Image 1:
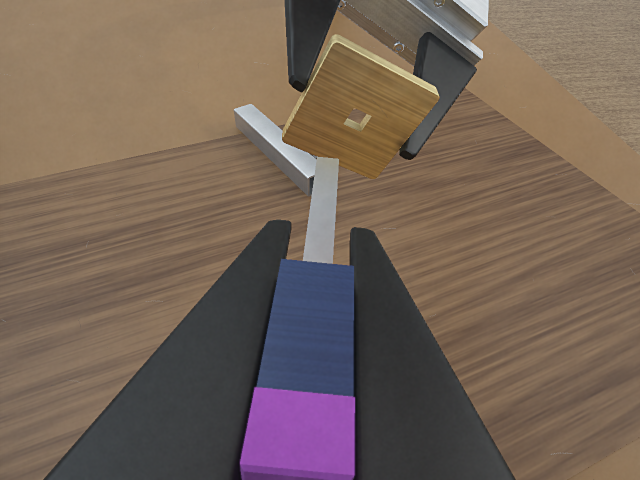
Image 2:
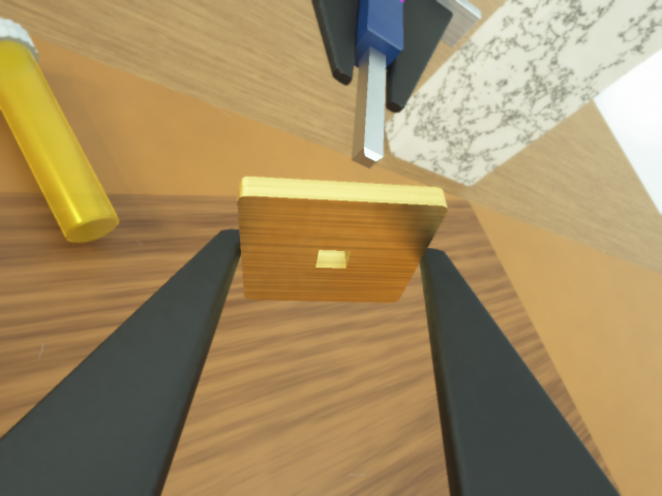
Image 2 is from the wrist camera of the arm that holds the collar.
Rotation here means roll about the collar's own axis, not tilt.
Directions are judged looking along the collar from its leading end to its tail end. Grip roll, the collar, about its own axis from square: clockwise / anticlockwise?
Anticlockwise
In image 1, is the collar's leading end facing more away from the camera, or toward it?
Toward
